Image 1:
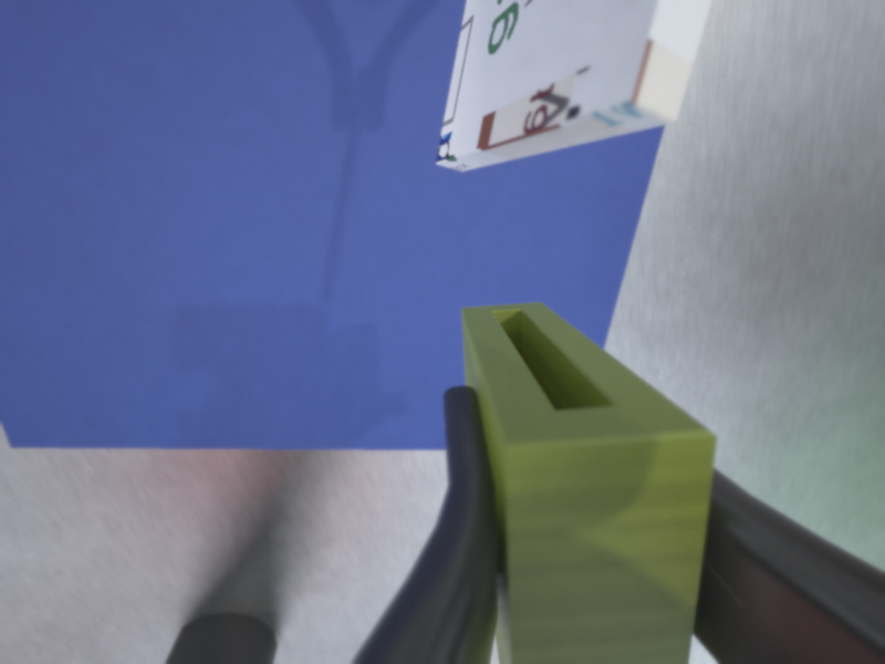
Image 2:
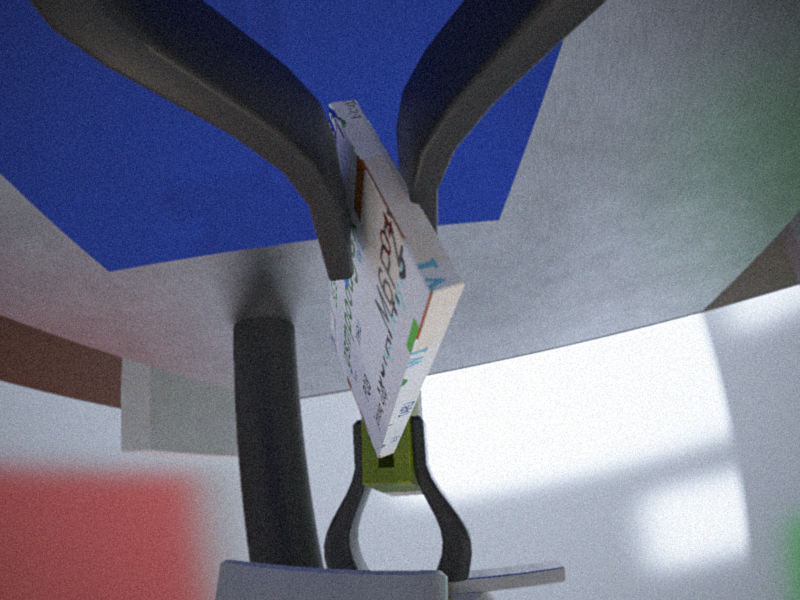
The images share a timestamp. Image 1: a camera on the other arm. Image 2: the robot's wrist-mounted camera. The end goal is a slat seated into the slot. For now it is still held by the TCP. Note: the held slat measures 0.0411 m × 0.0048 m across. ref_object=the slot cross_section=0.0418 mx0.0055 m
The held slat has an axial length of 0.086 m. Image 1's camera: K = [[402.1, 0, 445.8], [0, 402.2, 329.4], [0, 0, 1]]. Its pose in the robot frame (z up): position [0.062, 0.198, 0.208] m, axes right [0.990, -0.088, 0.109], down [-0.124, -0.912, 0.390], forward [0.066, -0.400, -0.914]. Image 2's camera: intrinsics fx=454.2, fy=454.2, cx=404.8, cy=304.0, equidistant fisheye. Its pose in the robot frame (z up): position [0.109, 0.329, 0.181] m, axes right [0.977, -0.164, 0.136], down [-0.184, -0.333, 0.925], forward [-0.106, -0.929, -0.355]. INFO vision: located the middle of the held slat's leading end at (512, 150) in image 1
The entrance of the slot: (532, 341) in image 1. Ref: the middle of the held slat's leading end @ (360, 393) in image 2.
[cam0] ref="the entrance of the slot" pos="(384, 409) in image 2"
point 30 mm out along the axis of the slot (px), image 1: (530, 105)
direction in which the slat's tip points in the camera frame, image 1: [-0.20, 0.96, 0.19]
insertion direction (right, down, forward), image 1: [0.06, 0.96, 0.26]
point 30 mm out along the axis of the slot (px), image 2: (365, 382)
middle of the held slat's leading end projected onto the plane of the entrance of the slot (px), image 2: (377, 414)
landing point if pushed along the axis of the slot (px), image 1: (516, 346)
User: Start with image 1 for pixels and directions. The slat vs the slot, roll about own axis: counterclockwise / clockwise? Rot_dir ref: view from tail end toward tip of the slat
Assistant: counterclockwise
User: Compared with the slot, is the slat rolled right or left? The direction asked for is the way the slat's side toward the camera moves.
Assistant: right
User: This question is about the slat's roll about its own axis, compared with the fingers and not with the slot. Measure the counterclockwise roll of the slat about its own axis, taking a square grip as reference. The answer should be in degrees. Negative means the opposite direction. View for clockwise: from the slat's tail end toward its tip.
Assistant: +15
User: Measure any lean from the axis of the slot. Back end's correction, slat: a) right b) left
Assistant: b
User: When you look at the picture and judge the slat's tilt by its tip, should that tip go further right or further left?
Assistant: The tip should go further right.
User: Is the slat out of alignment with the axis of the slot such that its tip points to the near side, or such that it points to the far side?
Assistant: near side
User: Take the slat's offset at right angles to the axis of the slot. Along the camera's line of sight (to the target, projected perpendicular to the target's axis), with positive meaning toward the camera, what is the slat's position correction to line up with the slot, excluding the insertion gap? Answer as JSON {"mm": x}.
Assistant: {"mm": -2.2}
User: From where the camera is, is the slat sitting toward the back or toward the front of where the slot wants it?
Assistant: front
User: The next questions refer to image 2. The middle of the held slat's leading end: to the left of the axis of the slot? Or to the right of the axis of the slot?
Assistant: left
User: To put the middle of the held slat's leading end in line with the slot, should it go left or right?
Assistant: right
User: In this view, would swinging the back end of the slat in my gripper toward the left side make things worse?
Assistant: No
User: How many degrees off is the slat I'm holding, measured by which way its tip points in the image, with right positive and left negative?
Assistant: -15°
